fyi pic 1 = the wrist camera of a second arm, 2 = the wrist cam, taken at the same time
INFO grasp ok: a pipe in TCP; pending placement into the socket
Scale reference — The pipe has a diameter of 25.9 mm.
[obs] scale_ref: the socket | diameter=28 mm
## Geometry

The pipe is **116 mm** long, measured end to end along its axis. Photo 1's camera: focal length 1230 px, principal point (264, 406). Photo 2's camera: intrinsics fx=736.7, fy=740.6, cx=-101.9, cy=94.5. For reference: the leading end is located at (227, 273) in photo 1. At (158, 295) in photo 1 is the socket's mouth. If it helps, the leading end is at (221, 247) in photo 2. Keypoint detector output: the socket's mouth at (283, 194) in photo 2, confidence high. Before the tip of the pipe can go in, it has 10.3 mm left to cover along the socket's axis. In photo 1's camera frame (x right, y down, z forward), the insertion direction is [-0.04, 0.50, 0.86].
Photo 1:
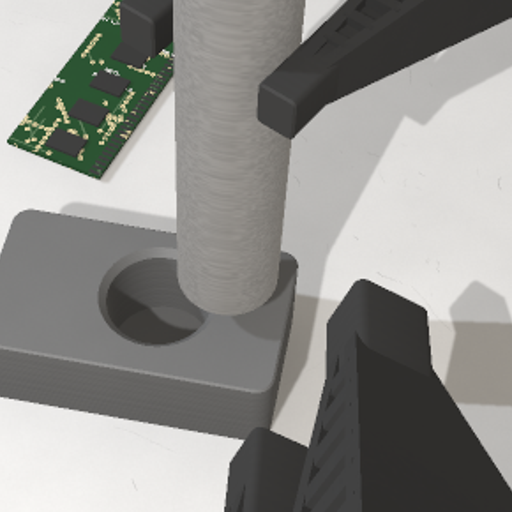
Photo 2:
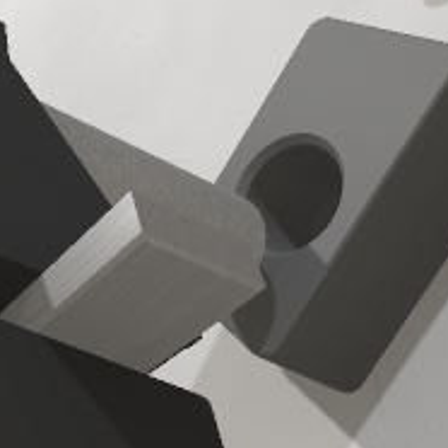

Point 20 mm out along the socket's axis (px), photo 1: (155, 249)
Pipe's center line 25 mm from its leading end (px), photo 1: (230, 211)
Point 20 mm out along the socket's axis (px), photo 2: (220, 162)
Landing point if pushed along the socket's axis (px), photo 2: (253, 262)
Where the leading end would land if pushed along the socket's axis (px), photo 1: (227, 296)
